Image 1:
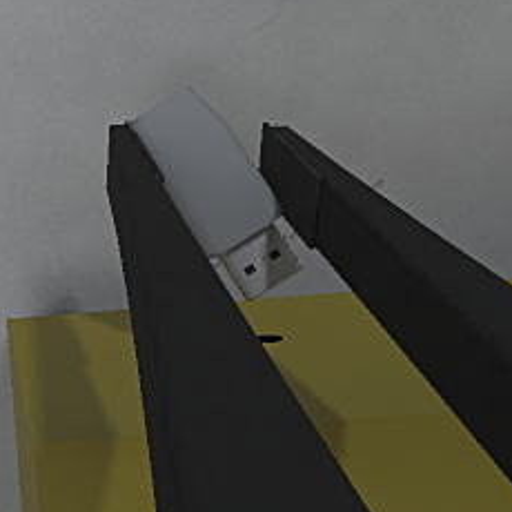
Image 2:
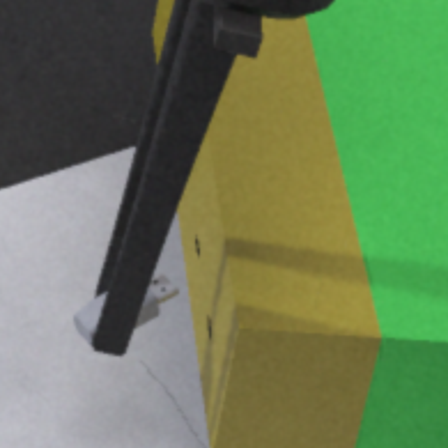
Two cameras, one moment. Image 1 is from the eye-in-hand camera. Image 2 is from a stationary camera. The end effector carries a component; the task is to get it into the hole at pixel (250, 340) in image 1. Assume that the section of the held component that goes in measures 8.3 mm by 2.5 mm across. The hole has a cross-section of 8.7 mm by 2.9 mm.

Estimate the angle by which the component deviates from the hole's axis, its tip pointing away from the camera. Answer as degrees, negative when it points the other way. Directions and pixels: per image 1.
-11

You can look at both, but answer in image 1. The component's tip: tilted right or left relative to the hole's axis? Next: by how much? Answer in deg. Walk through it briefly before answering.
Tip at (275, 284)
20 mm back along its center line: (186, 150)
If it were straight, that would be at (268, 129)
The difference has a component of 83.1 px left
At about 8.2 px/mm, that's 83.1 / 8.2 = 10.1 mm
Its tail end leans asin(10.1 / 20) = 30° that way, so its tip points right
=> right, 30 deg

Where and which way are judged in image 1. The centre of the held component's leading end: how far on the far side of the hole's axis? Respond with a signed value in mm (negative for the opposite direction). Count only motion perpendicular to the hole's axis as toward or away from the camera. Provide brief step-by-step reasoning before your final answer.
Image 1: tip at (275, 284), hole at (250, 340)
Image 2: tip at (170, 283), hole at (209, 327)
Let g be the gap along the axis, d the offset away from image 1's camera, and s the offset to the right in image 1
s ≈ 3.5 mm
In image 1 it looks 6.8 mm out along the axis: 0.93 g + 0.36 d = 6.8
In image 2 it looks -10.5 mm across the axis (down is positive): 0.6 d - 0.8 s = -10.5
Solving: g = 12.3 mm, d = -12.8 mm
=> -12.8

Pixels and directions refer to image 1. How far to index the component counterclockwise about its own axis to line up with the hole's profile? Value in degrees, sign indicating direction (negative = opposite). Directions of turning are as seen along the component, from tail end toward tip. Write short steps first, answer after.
Across its tip, its midline runs from (247, 302) to (303, 267)
Matched to the hole, that would run from (247, 301) to (303, 267)
So it's rolled about 1° counterclockwise
=> -1
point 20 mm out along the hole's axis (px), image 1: (243, 199)
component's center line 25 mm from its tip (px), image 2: (88, 327)
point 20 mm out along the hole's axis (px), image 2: (134, 322)
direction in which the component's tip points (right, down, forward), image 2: [0.84, -0.39, 0.39]
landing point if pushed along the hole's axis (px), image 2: (217, 286)
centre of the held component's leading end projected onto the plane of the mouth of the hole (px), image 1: (279, 378)
